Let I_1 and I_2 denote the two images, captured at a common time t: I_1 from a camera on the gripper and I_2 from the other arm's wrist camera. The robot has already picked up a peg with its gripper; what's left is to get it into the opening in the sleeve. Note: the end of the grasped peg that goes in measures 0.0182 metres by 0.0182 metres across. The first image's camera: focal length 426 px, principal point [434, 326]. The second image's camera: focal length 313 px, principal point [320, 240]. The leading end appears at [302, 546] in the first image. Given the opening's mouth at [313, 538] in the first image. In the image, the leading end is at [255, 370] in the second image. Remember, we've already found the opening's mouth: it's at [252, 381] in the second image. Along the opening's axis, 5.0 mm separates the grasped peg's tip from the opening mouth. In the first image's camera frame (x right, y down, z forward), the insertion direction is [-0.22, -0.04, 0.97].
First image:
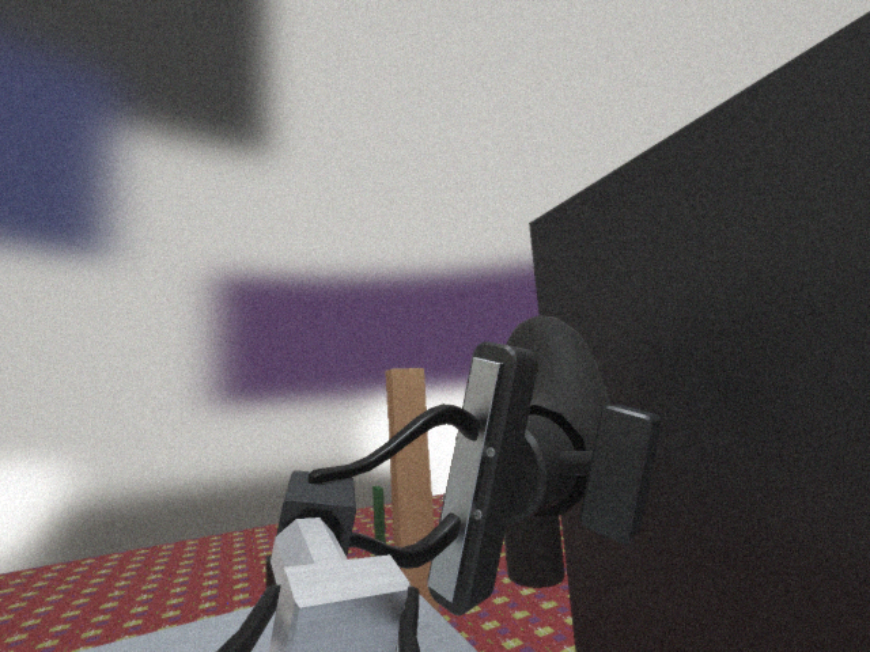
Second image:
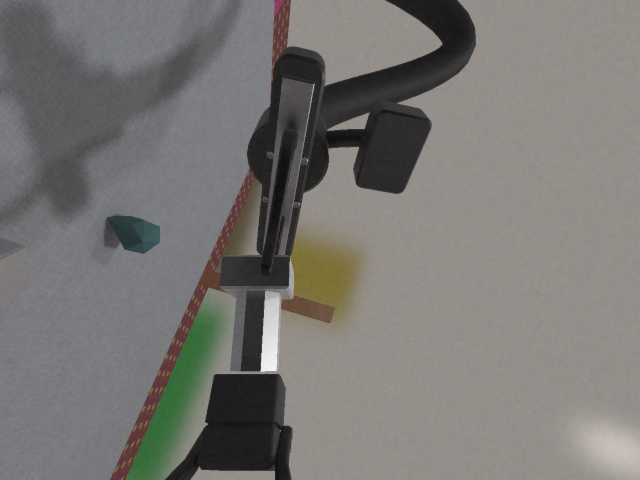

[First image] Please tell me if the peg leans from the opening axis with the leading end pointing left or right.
Left
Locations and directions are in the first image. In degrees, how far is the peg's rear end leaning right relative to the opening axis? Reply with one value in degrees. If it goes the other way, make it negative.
+17
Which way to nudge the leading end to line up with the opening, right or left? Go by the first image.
Right
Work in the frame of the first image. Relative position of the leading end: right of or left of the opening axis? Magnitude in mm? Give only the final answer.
3 mm left
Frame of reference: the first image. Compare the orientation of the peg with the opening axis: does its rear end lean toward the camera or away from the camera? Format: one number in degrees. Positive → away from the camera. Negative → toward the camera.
+1
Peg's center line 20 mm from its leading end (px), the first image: [318, 585]
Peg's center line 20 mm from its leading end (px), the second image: [258, 319]
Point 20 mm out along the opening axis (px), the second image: [258, 331]
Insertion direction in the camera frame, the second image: [0.00, 0.80, -0.60]
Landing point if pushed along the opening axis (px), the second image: [253, 383]
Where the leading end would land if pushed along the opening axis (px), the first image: [303, 538]
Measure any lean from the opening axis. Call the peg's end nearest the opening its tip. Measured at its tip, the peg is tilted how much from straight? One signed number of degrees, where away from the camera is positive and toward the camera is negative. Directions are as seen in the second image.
+17°
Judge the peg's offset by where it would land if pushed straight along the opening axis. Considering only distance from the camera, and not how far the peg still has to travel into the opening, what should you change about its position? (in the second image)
Move it closer to the camera
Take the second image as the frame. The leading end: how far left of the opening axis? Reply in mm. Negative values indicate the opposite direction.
0
